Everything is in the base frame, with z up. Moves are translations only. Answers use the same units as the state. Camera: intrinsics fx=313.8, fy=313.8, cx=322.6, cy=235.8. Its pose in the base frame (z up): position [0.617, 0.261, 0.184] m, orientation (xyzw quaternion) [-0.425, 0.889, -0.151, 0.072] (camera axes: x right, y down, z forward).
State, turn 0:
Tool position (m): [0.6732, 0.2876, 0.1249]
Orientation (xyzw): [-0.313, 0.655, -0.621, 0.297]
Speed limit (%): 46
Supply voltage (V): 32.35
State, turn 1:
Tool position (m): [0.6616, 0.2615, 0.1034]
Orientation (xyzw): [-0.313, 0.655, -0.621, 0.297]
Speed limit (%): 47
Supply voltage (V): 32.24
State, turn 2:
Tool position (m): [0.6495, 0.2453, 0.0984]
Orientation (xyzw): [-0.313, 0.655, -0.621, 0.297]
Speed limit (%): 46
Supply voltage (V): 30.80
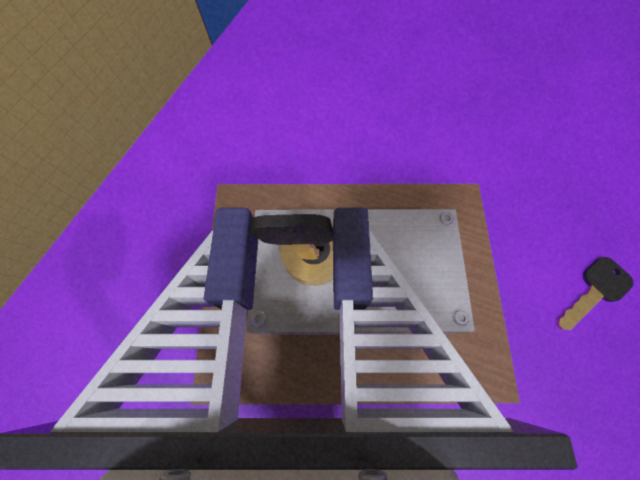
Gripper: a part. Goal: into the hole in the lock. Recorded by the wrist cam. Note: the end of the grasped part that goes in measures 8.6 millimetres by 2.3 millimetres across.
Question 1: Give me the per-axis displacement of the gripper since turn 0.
[-0.0237, -0.0423, -0.0265]
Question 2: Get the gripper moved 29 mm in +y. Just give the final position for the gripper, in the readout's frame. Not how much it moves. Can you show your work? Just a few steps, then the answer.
Now at [0.6495, 0.2453, 0.0984]
Move by [0.0000, 0.0290, 0.0000]
x: 0.6495 + 0.0000 = 0.6495
y: 0.2453 + 0.0290 = 0.2743
z: 0.0984 + 0.0000 = 0.0984
Final answer: [0.6495, 0.2743, 0.0984]
